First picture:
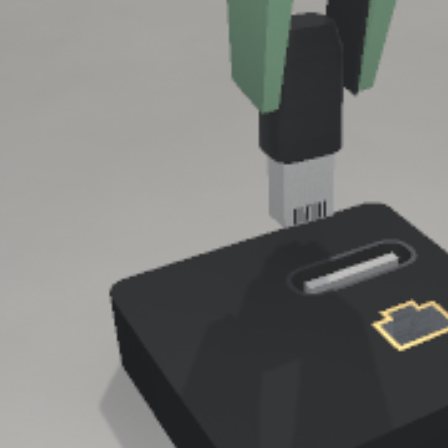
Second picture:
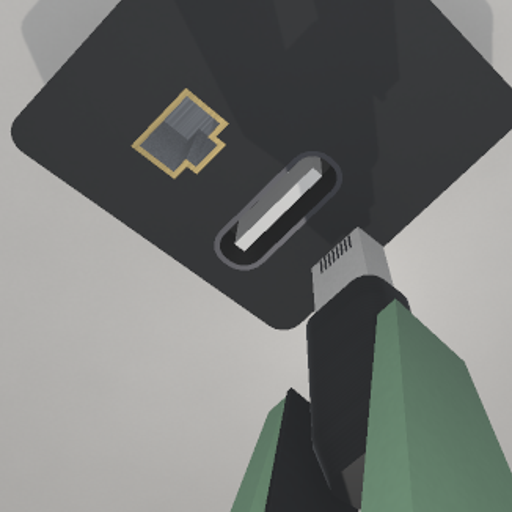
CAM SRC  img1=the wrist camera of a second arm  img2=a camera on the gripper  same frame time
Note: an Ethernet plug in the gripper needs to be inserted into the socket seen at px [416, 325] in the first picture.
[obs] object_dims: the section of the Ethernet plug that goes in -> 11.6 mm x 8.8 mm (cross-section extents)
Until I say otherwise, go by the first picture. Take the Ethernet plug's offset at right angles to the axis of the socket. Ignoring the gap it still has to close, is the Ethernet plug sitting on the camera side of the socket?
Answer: No

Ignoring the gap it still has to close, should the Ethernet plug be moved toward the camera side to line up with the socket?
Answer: Yes

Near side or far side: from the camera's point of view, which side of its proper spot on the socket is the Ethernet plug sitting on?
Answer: Far side

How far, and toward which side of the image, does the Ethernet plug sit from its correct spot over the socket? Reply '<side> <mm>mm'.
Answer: left 23.0mm

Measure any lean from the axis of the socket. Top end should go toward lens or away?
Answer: toward

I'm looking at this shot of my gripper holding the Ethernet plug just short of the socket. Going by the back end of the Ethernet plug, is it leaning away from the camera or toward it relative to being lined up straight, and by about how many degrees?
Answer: Away from the camera, 4°

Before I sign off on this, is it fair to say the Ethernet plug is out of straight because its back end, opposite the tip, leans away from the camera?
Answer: Yes
